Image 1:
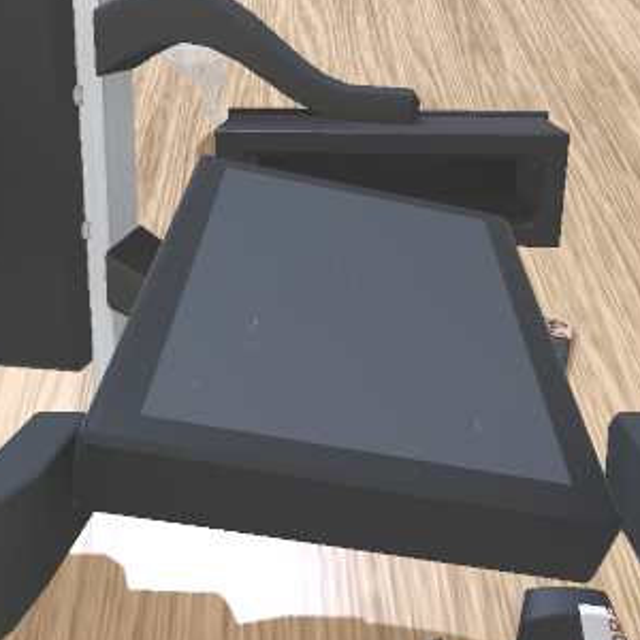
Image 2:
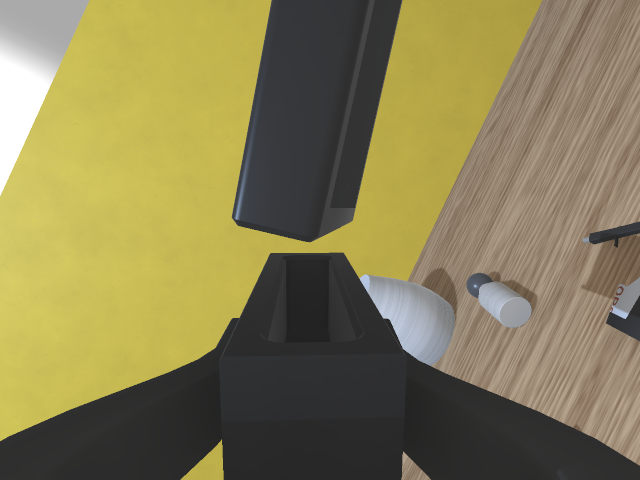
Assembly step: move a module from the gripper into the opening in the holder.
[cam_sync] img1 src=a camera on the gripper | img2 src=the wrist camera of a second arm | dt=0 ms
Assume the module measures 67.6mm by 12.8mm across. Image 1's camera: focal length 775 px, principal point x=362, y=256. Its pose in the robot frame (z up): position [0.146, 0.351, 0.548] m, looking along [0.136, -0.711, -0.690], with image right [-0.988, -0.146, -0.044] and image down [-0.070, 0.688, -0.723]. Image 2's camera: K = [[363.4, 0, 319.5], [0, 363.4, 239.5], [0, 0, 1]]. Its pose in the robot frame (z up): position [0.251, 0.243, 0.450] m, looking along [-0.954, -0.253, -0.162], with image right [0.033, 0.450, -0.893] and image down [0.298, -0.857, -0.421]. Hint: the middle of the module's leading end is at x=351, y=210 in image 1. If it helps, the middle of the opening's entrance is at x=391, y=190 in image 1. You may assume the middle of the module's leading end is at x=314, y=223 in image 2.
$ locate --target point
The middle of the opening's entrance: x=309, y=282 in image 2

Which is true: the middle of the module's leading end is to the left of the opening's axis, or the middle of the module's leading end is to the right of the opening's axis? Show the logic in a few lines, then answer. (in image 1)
Leading end at x=351, y=210, opening at x=391, y=190
Gap along the axis ≈ 16.2 mm
Pushed straight in, it lands at x=352, y=193
Its miss has a component of 39.0 px left
Scale that way ≈ 4.22 px/mm
Offset = 39.0 / 4.22 = 9.2 mm
Answer: left

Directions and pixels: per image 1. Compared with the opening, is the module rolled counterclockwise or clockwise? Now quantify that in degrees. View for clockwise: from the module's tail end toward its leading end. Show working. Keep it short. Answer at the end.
Across its leading end, its midline runs from x=199, y=179 to x=495, y=240
Matched to the opening, that would run from x=199, y=209 to x=502, y=211
So it's rolled about 12° clockwise
Answer: 12° clockwise

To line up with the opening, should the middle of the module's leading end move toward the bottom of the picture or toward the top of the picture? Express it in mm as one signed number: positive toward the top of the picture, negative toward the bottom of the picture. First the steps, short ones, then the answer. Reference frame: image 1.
Leading end at x=351, y=210, opening at x=391, y=190
Gap along the axis ≈ 16.2 mm
Pushed straight in, it lands at x=352, y=193
Its miss has a component of 3.5 px toward the bottom of the picture
Scale that way ≈ 4.13 px/mm
Offset = 3.5 / 4.13 = 0.8 mm
Answer: +0.8

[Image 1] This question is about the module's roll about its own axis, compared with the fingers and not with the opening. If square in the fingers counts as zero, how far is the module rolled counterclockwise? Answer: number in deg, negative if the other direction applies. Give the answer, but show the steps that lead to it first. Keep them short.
Across its leading end, its midline runs from x=199, y=179 to x=495, y=240
Square in the fingers, that would run from x=199, y=212 to x=502, y=209
So it's rolled about 13° clockwise
Answer: -13

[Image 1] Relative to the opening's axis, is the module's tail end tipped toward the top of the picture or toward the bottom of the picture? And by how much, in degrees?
12° down

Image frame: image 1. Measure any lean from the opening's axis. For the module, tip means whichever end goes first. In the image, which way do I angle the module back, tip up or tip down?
Tip down

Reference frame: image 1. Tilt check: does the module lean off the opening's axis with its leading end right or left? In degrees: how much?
1° left

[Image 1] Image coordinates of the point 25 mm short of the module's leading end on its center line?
x=351, y=269

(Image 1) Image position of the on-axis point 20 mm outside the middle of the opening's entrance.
x=394, y=211

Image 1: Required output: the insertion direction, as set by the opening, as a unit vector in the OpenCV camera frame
[0.00, -0.31, 0.95]

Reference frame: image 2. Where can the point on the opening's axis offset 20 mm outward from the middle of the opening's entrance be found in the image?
x=309, y=204

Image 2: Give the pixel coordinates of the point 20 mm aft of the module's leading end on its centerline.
x=333, y=134

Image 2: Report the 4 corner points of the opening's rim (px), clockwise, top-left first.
x=285, y=255, x=328, y=255, x=359, y=338, x=266, y=339

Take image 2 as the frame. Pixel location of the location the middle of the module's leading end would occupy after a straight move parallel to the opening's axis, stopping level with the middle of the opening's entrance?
x=313, y=292

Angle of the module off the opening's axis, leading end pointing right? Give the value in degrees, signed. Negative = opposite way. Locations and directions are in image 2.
-12

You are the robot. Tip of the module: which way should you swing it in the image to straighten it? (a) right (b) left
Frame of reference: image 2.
a

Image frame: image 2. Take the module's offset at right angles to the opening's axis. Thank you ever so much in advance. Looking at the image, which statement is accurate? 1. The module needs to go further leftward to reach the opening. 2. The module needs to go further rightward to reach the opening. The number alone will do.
1

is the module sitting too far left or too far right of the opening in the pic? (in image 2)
too far right
